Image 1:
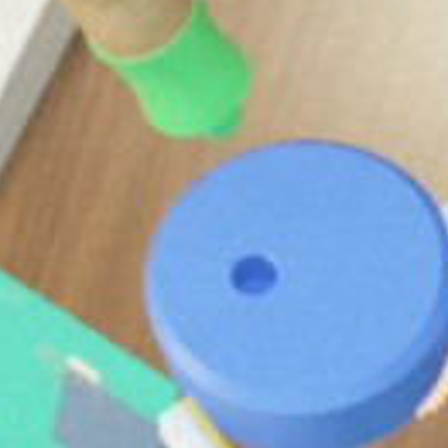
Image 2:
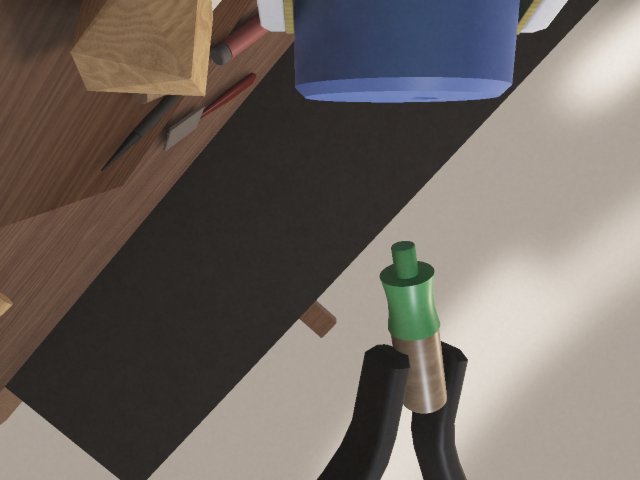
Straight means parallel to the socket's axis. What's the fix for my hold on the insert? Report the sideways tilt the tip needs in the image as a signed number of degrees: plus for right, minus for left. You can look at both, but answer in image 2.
9°
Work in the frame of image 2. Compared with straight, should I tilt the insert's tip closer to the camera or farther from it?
Farther from the camera.
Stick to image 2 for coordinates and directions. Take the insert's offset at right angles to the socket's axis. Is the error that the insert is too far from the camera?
Yes
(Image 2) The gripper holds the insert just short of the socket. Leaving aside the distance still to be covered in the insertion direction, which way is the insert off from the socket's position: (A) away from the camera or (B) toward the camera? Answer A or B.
A
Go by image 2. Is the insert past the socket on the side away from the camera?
Yes
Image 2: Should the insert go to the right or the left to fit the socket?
It should go to the right.
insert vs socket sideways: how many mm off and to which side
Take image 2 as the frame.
2 mm, left
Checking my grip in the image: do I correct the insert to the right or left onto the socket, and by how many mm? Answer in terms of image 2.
Right, 2 mm
